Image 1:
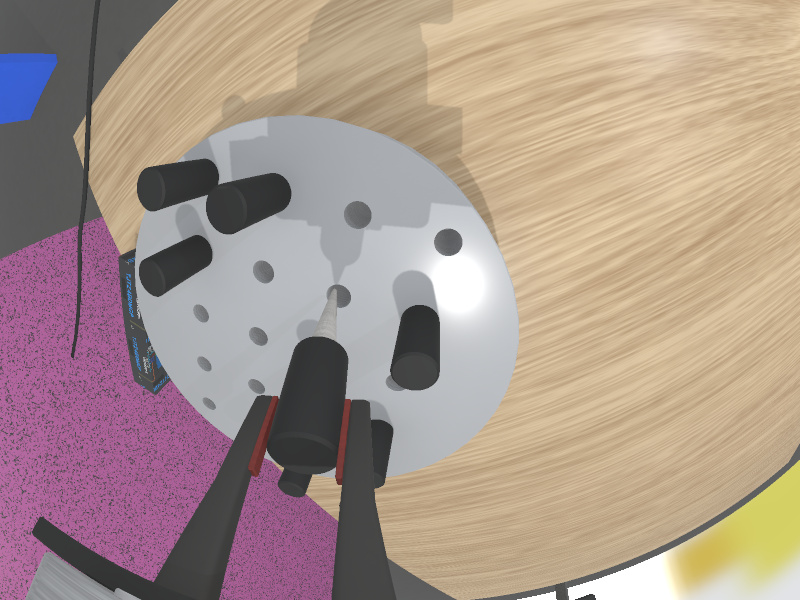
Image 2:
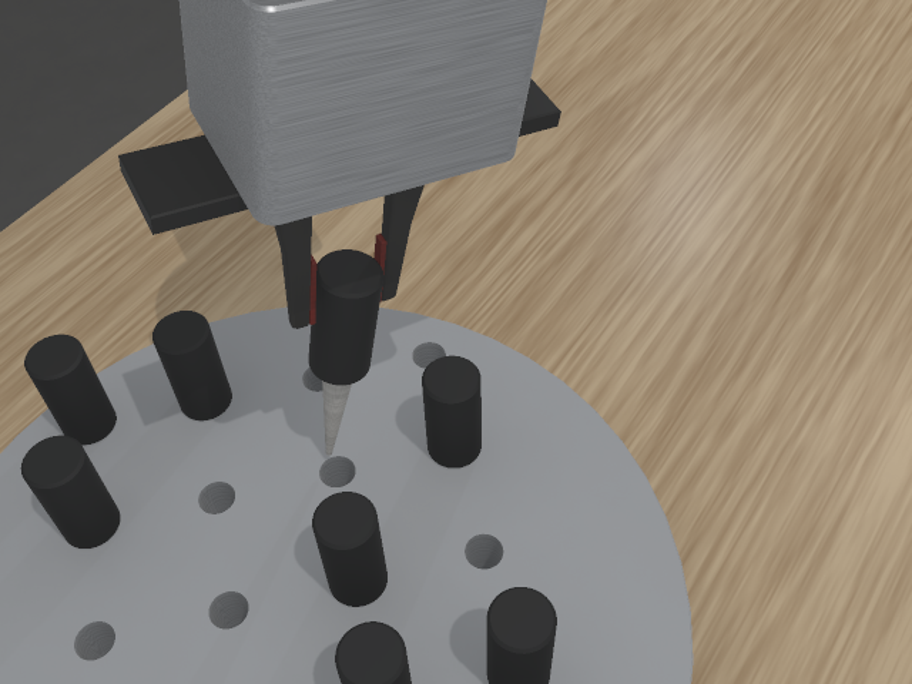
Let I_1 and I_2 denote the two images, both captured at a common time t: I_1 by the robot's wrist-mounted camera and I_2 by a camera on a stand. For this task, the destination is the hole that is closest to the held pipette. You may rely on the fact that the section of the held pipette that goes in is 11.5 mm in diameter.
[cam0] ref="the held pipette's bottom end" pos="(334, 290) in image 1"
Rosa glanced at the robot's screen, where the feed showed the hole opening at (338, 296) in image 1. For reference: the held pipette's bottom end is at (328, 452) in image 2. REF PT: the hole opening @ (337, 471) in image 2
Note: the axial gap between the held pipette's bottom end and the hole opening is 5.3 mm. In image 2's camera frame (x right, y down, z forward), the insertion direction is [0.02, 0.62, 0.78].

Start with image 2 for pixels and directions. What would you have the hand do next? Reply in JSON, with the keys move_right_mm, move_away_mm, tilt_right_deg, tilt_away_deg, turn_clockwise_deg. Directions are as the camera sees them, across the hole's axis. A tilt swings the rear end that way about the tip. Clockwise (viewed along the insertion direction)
{"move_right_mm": 1.5, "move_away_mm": -5.3, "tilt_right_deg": -11, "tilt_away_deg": 1, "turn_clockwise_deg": 0}
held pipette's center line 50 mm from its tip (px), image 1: (321, 354)
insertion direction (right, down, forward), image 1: [0.13, -0.39, 0.91]
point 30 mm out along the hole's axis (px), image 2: (327, 425)
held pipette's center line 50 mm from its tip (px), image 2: (338, 366)
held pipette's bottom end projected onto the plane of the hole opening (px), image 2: (330, 460)
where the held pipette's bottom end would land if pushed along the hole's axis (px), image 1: (337, 286)
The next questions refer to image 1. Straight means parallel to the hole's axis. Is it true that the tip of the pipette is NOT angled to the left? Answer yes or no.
no
